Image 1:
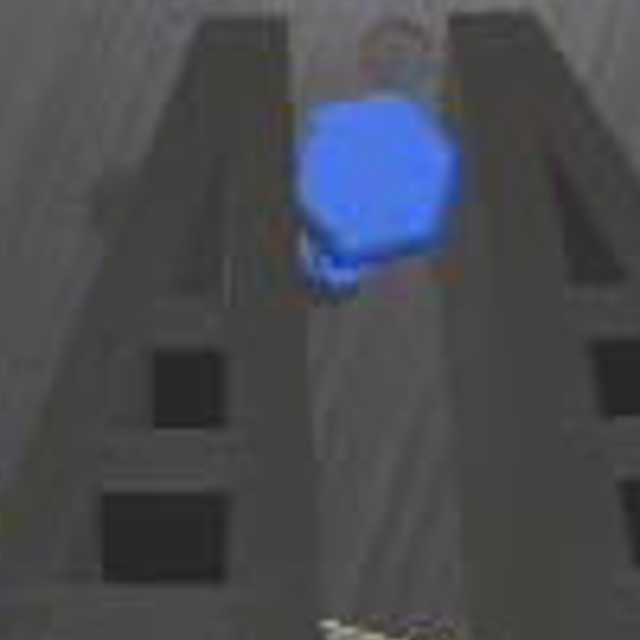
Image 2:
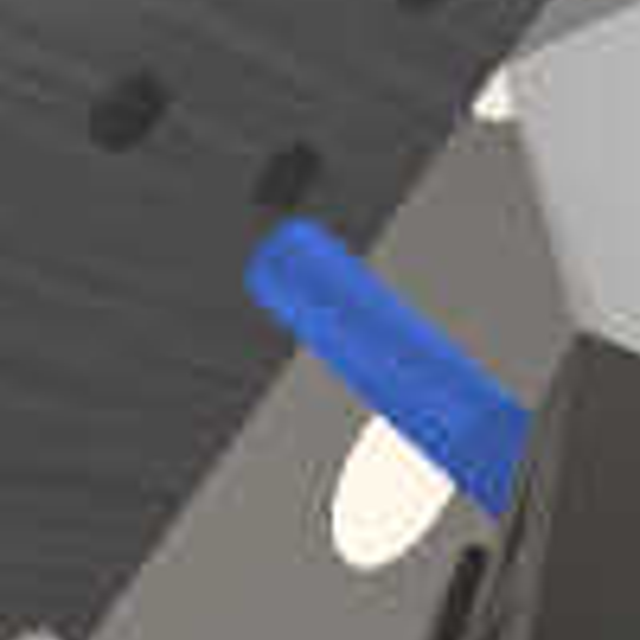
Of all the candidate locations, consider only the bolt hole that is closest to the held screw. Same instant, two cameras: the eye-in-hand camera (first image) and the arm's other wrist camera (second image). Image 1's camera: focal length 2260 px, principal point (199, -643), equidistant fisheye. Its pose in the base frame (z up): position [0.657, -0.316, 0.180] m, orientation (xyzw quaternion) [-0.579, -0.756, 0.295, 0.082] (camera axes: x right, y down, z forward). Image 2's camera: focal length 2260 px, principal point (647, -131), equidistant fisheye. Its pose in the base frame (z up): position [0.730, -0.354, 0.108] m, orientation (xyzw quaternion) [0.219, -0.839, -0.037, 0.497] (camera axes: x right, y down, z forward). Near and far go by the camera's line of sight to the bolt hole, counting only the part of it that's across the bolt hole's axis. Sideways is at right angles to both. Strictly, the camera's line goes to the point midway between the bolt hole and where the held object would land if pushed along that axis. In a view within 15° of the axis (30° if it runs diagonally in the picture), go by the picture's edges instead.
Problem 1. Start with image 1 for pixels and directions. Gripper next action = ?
It's lined up and straight, so push it straight in.
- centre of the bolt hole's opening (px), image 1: (326, 269)
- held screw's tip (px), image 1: (337, 246)
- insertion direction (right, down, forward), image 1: [0.00, 0.49, 0.87]
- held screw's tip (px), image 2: (282, 256)
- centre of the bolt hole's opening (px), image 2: (128, 112)
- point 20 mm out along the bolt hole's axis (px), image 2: (368, 337)
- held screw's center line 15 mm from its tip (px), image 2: (483, 440)
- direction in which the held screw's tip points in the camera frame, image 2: [-0.70, -0.48, 0.53]
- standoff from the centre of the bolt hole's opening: 0.0133 m
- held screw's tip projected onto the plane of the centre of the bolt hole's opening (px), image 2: (128, 111)
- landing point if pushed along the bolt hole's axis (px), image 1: (326, 269)
